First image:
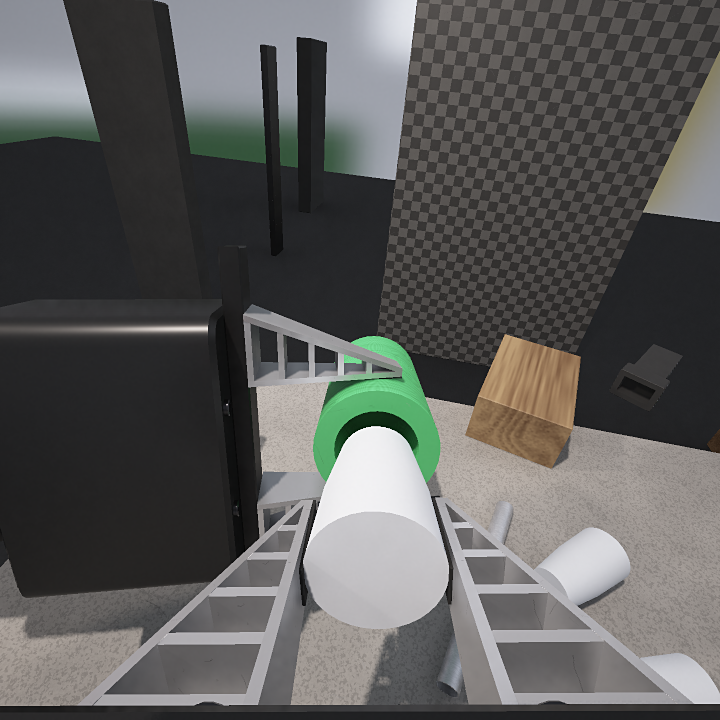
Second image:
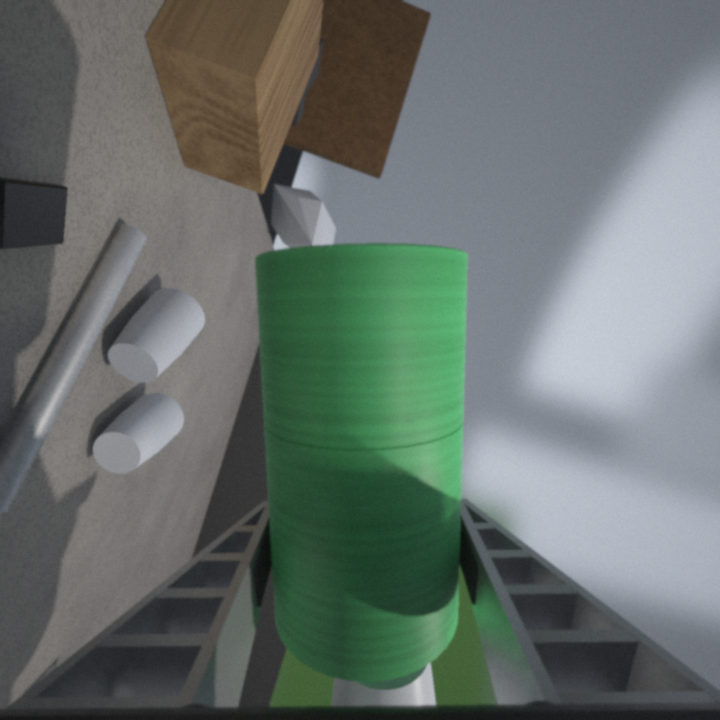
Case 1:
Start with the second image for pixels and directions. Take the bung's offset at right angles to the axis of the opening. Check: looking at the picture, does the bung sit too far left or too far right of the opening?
Too far right
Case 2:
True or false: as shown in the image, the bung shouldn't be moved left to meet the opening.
False
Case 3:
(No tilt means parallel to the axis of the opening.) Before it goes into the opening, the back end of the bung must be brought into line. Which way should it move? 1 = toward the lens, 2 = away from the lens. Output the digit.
2
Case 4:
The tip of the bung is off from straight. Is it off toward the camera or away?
away
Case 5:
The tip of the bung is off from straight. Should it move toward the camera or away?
toward
